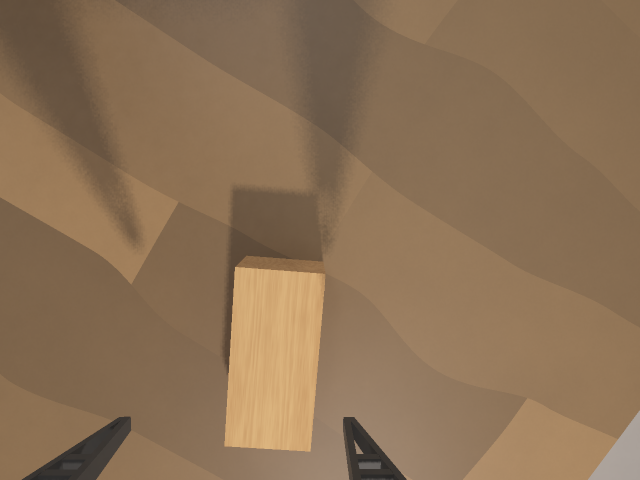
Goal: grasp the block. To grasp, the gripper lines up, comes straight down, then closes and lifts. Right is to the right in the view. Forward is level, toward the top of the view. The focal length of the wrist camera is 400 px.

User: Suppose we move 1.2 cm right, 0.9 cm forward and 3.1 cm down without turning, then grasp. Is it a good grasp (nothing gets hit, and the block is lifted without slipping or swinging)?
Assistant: Yes.
